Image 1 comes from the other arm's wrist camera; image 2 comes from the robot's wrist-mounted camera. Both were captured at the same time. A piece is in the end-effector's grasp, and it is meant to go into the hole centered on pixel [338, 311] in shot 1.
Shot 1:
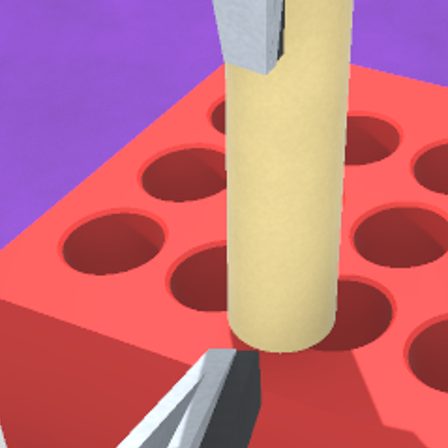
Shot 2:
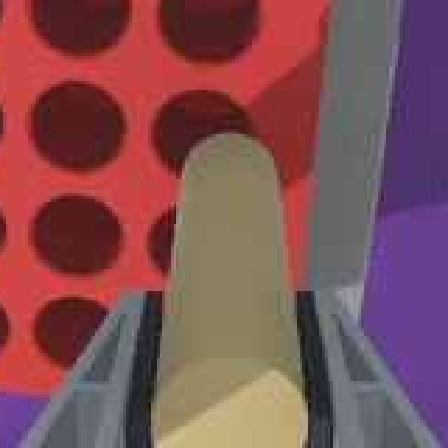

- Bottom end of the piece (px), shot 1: x=282, y=313
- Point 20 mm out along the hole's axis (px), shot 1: x=329, y=215
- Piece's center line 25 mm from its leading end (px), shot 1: x=284, y=197
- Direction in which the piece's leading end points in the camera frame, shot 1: [-0.10, 0.78, 0.61]
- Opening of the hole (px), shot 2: x=202, y=137
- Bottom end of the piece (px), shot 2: x=229, y=178
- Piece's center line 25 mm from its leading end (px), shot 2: x=229, y=227
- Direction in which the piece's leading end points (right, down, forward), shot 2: [0.00, -0.28, 0.96]
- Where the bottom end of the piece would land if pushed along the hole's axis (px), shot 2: x=229, y=175
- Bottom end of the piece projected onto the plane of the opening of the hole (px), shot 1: x=282, y=319
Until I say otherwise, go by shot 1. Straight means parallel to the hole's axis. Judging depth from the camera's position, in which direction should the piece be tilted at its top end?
Away from the camera's position
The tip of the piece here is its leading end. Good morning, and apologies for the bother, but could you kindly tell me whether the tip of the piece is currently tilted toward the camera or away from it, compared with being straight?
Away
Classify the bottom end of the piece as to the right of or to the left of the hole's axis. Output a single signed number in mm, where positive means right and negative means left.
-9
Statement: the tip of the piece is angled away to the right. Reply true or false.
false
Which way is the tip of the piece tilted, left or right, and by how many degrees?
Left, 5.9 degrees
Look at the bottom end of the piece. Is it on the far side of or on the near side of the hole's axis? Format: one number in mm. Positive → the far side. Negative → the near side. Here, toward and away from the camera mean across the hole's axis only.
0
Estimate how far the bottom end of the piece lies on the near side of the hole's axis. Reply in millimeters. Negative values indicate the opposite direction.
0
